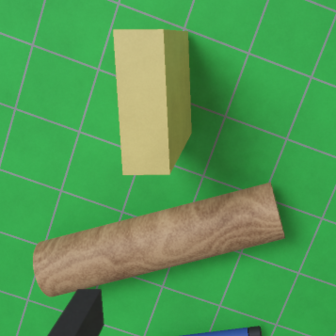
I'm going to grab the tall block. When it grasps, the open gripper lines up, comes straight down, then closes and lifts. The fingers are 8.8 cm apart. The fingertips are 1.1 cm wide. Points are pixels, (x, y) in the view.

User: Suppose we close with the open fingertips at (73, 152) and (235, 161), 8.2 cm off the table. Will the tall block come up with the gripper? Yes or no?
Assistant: Yes
